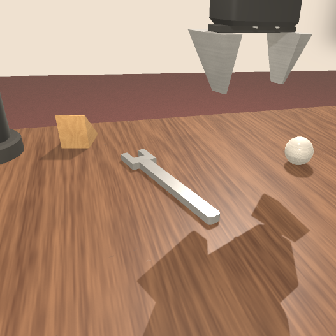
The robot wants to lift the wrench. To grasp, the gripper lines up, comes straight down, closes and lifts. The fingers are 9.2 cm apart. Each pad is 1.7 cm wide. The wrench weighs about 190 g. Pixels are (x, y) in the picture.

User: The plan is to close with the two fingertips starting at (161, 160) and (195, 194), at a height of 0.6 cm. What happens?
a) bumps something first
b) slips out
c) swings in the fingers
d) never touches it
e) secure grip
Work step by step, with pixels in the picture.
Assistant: Way in: a finger hits the wrench at (195, 194).
Answer: a
